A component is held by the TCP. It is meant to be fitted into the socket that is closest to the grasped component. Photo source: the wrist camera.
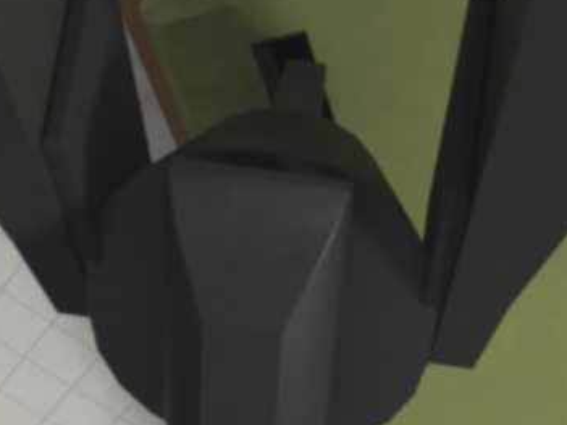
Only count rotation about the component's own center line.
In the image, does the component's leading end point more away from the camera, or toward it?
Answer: Away
